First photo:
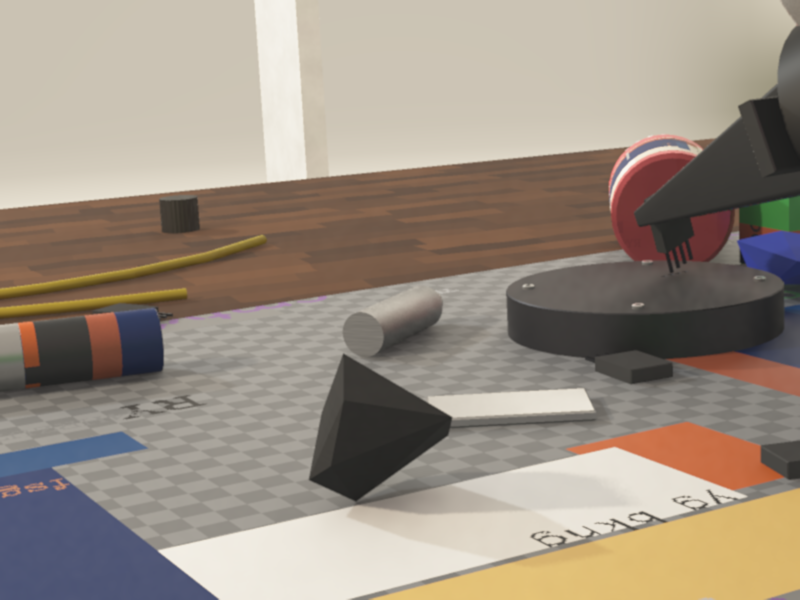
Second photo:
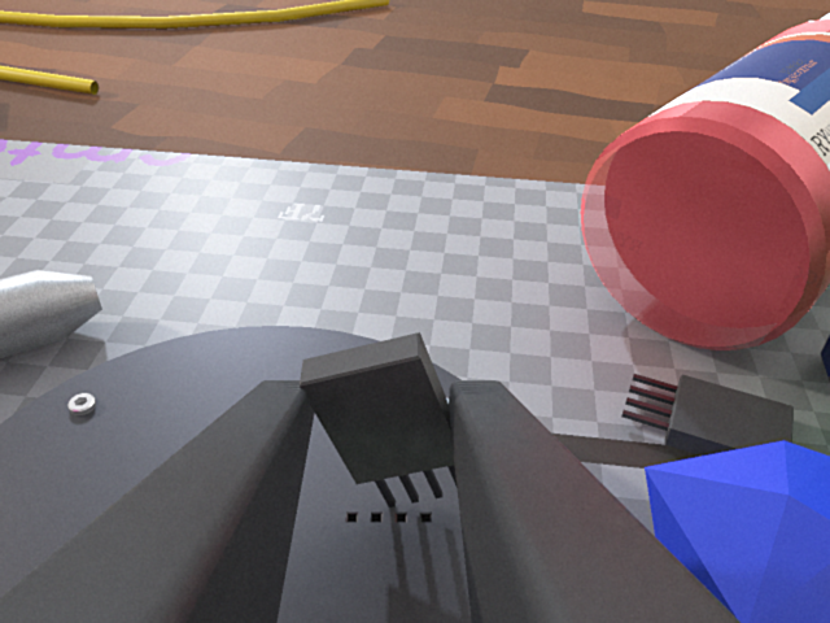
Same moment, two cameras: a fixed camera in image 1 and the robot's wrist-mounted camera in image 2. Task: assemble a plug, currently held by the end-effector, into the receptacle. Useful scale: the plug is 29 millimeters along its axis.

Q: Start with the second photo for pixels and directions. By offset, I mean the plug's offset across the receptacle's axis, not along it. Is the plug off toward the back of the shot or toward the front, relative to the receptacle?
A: Toward the back

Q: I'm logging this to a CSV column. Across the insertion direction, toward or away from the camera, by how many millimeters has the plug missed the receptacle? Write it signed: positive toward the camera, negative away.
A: -2.1

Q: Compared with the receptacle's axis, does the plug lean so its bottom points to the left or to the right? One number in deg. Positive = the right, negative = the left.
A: 18

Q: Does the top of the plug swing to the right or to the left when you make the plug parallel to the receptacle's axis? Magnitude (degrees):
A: 18° right

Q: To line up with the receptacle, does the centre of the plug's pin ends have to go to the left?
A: Yes

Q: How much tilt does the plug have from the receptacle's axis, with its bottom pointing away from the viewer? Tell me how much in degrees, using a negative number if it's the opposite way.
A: 1

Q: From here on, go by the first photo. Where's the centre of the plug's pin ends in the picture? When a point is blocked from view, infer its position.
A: (681, 265)

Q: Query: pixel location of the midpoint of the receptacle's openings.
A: (675, 273)

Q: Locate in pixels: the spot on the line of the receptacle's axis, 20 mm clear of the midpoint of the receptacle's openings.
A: (673, 217)

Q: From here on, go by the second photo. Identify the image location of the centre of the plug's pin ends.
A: (427, 497)

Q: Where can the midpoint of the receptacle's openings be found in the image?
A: (389, 517)

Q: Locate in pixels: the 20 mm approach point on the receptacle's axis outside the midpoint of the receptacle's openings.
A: (388, 423)

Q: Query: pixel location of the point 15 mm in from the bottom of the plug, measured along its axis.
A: (395, 431)

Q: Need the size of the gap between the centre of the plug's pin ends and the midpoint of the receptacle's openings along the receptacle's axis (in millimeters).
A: 1.9

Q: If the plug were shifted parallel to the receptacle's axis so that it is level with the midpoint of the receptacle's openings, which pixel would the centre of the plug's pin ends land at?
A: (426, 505)

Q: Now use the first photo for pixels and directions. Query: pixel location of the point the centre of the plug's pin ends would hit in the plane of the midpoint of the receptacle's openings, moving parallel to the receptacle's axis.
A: (681, 271)

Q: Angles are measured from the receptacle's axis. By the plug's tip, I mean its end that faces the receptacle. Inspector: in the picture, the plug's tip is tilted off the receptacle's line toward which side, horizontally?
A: Right

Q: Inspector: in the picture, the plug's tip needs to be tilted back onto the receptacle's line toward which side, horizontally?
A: Left
